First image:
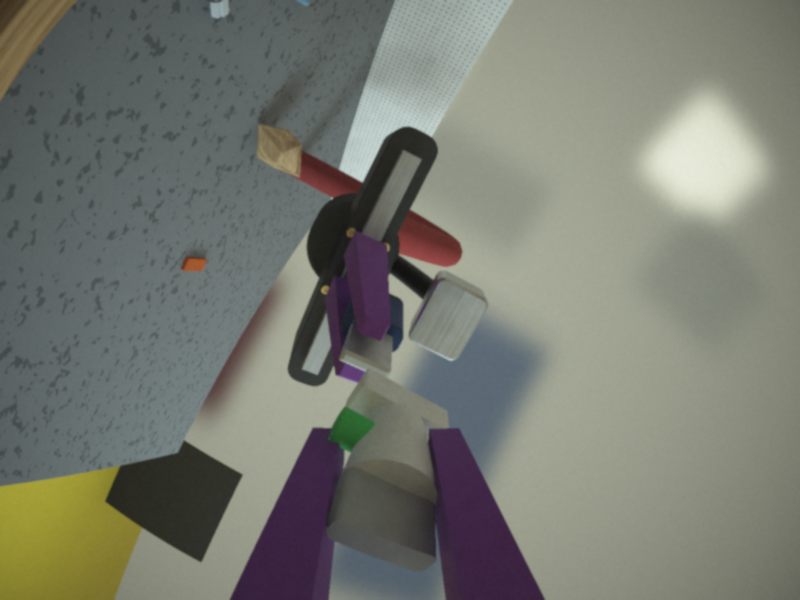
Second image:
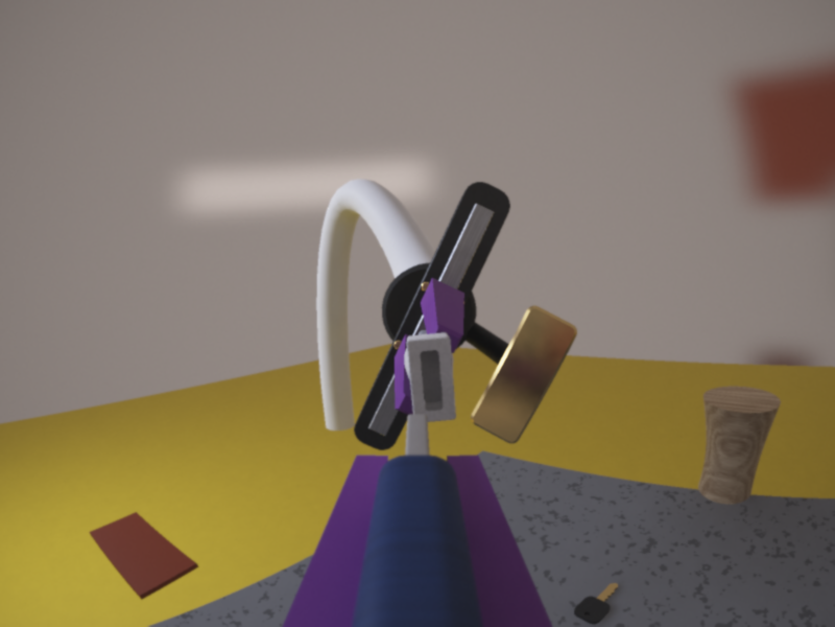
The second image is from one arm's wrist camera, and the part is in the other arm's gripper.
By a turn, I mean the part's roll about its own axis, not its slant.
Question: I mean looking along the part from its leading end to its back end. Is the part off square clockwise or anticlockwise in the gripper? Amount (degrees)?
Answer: anticlockwise, 30.4 degrees
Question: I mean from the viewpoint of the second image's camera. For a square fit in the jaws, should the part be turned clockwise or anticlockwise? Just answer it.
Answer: clockwise
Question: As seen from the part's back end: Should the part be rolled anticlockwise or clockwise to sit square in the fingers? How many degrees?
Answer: anticlockwise, 30.4 degrees
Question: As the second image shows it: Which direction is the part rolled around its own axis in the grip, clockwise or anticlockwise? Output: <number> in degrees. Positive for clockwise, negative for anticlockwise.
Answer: -30.4
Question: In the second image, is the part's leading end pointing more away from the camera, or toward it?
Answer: toward
